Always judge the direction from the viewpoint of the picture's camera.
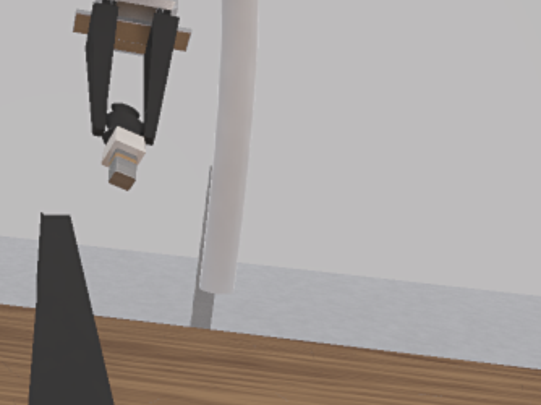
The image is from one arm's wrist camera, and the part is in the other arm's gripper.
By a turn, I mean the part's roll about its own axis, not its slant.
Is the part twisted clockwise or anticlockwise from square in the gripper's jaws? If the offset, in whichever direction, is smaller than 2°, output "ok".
Clockwise
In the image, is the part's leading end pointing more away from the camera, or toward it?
Toward
